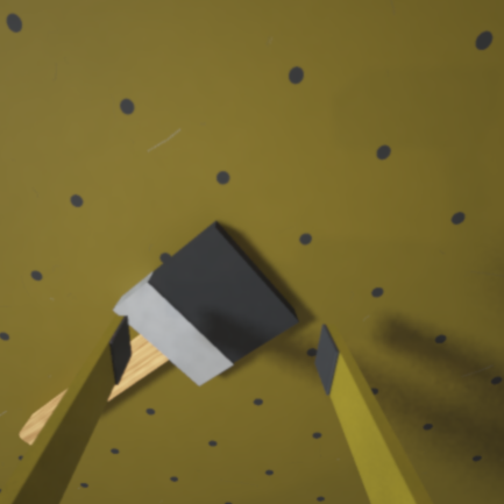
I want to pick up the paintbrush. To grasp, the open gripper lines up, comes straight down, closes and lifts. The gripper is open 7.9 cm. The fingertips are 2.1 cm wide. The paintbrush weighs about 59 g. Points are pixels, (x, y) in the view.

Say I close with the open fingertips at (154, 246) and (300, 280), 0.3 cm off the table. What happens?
It slips out as the fingers close.
